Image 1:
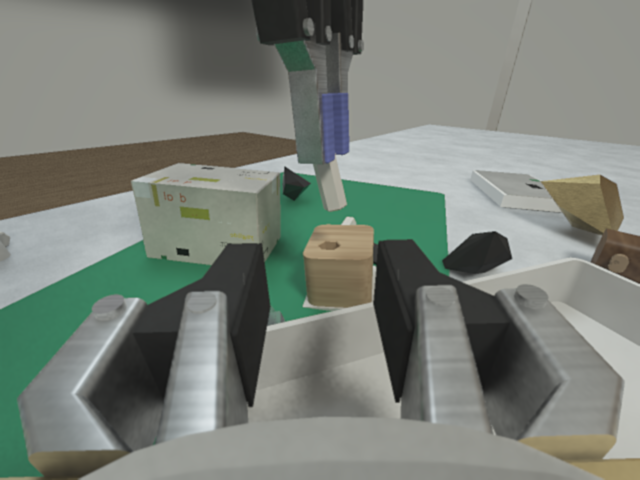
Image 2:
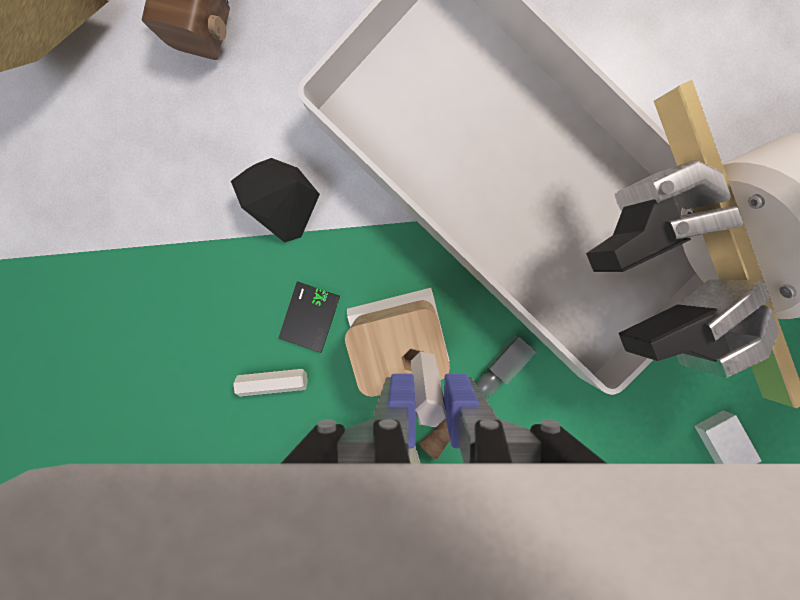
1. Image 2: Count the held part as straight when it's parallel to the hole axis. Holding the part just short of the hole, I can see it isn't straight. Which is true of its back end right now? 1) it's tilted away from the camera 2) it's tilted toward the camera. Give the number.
1
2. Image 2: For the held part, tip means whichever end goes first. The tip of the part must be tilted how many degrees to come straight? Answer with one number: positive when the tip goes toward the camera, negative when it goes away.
-11°
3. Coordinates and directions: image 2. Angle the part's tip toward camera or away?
away
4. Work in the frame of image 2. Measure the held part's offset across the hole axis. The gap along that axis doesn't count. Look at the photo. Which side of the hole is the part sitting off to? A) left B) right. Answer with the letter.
B
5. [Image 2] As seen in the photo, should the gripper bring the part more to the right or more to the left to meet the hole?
It should bring it more to the left.
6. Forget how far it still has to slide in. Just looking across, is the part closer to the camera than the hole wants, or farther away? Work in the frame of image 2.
closer
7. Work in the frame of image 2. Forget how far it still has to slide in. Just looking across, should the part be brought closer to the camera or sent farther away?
farther away
